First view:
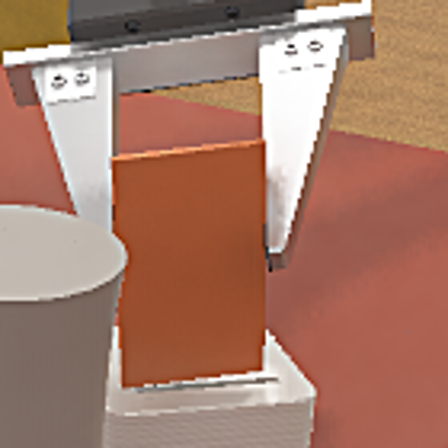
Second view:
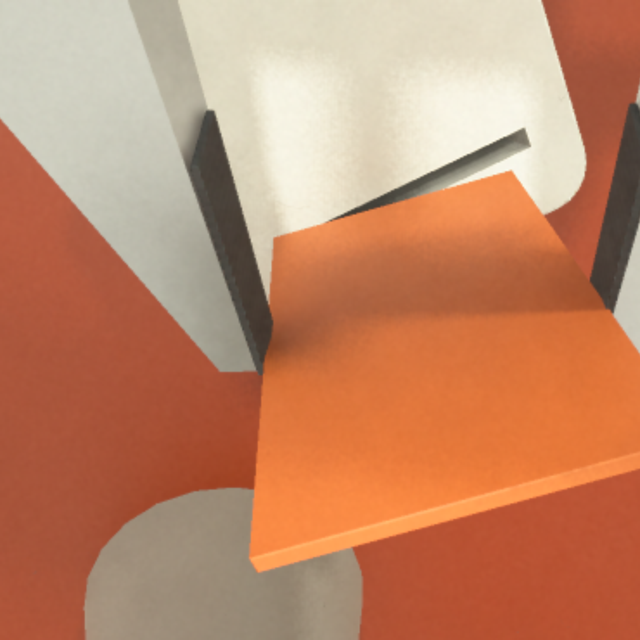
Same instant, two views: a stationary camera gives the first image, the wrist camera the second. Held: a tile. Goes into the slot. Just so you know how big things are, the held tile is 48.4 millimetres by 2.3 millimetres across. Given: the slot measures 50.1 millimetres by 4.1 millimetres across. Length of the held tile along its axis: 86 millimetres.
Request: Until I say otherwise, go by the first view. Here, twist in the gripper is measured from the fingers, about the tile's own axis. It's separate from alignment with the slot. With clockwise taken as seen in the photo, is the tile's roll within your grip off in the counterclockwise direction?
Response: Yes
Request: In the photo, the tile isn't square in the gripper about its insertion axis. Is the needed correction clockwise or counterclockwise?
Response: Clockwise
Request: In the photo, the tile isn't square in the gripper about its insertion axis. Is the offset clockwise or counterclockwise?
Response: Counterclockwise
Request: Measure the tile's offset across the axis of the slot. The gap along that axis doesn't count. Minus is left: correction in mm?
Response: 5.1 mm
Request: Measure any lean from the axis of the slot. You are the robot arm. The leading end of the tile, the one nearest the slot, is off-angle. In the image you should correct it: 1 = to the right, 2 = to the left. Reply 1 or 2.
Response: 2
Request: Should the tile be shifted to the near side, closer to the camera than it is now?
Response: No
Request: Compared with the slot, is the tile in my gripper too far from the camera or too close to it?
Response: It's too close to the camera.
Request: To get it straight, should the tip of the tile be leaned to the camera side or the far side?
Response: Lean it 10° to the camera side.
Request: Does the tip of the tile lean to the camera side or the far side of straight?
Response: It leans to the far side, by 10°.
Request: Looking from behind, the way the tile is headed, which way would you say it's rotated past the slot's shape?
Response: Clockwise.
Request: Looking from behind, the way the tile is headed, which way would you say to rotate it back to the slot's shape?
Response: Counterclockwise.
